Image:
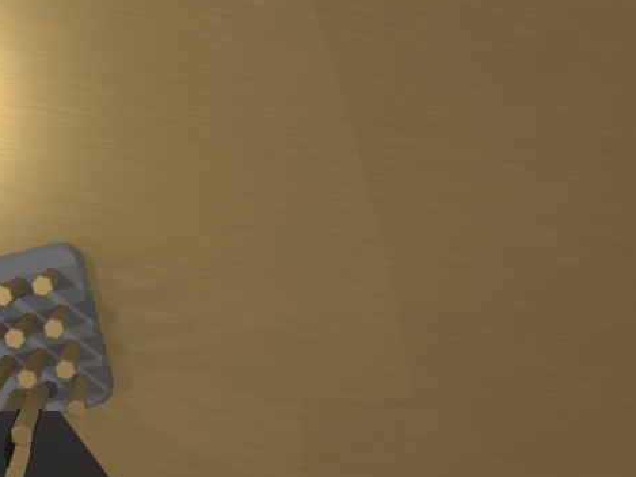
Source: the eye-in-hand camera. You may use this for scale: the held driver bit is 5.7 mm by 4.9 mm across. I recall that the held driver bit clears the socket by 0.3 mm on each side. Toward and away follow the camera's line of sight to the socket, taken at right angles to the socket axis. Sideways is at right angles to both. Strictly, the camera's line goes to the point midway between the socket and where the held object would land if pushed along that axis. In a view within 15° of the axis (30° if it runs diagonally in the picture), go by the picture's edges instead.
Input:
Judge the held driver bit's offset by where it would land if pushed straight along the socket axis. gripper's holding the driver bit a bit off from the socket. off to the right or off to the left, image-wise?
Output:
to the left
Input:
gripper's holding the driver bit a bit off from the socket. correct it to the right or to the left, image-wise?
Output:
to the right
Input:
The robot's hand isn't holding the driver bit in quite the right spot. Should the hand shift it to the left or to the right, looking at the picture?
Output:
It should shift it to the right.
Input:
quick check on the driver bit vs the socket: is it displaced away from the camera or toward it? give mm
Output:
toward the camera, 2 mm
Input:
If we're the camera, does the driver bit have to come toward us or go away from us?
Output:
away from us
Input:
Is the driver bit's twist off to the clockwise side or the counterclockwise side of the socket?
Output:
clockwise
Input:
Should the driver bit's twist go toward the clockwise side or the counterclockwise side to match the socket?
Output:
counterclockwise
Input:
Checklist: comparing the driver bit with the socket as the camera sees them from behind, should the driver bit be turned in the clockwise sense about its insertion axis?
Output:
No
